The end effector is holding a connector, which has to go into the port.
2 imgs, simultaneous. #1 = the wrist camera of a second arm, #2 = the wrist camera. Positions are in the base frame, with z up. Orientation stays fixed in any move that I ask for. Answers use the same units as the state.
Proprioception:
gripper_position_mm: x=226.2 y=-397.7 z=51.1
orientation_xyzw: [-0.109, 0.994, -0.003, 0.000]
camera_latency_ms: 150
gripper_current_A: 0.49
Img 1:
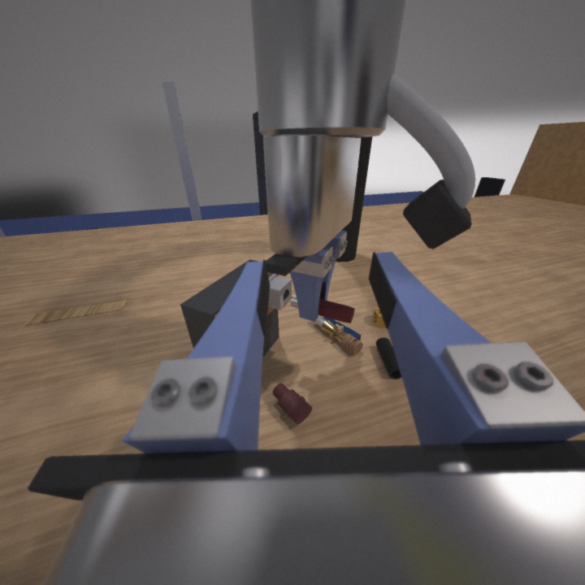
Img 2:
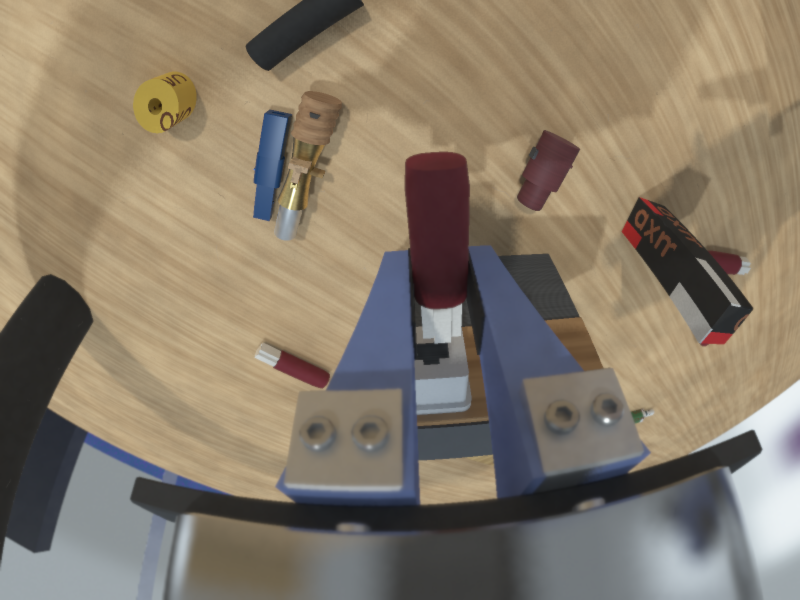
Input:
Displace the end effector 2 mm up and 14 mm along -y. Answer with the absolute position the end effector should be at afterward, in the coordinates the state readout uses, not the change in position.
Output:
x=226.2 y=-411.7 z=53.1
